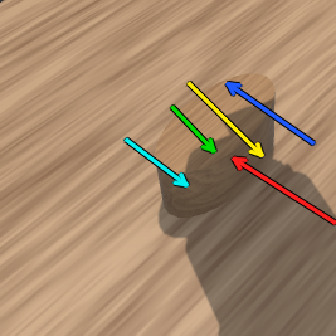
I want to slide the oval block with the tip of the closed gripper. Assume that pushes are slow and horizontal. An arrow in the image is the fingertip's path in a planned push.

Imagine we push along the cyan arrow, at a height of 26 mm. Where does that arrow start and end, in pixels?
From (126, 140) to (186, 184)

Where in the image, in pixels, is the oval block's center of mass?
(219, 143)

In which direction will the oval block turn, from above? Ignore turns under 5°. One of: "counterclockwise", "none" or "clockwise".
counterclockwise
